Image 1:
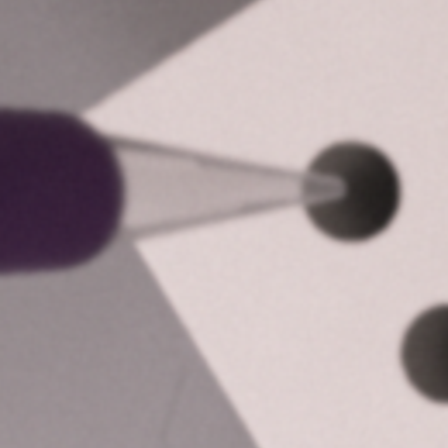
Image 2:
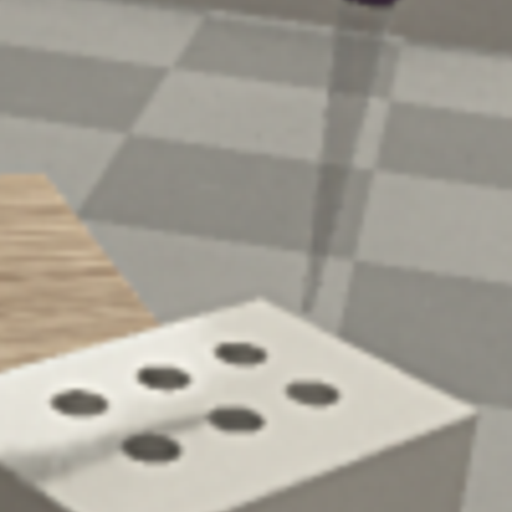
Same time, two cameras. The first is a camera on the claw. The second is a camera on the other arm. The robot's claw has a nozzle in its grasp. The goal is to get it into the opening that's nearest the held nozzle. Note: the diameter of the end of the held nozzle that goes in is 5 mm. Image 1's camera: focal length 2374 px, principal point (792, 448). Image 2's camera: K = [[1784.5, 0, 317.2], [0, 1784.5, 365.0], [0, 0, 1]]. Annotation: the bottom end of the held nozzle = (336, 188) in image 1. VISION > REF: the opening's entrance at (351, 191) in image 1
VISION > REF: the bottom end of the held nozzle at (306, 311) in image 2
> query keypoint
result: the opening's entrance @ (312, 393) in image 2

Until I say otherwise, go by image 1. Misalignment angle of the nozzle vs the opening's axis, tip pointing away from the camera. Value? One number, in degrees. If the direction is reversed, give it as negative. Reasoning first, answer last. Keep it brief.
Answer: If it were straight, the nozzle would be seen about 16° from end-on
It's seen about 20° from end-on
Its rear end leans 20 - 16 = 4° farther from the camera, so its tip points closer to the camera
=> -4
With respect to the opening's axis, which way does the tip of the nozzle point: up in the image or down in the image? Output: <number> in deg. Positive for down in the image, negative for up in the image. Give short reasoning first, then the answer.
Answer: Tip at (336, 188)
30 mm back along its center line: (67, 190)
If it were straight, that would be at (125, 146)
The difference has a component of 54.7 px down in the image
At about 25.75 px/mm, that's 54.7 / 25.75 = 2.1 mm
Its rear end leans asin(2.1 / 30) = 4° that way, so its tip points up in the image
=> -4
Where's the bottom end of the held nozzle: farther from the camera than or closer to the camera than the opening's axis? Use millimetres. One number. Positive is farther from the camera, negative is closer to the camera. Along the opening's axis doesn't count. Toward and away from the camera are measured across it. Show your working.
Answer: Image 1: tip at (336, 188), opening at (351, 191)
Image 2: tip at (306, 311), opening at (312, 393)
Let g be the gap along the axis, d the offset away from image 1's camera, and s the offset downward in image 1
s ≈ 0.0 mm
In image 1 it looks 0.8 mm out along the axis: 0.27 g + 0.96 d = 0.8
In image 2 it looks 7.8 mm out along the axis: 0.9 g + 0.05 d + 0.44 s = 7.8
Solving: g = 8.8 mm, d = -1.6 mm
=> -1.6
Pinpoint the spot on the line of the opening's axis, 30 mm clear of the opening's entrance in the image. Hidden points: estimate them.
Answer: (163, 155)
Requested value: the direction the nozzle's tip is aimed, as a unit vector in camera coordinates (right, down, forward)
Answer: [0.16, -0.11, 0.98]
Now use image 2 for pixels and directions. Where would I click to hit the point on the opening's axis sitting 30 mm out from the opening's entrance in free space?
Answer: (351, 102)
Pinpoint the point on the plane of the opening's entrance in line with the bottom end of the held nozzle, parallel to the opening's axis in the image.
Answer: (296, 392)
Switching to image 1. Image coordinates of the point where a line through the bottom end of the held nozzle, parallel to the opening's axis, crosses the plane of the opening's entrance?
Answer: (379, 196)
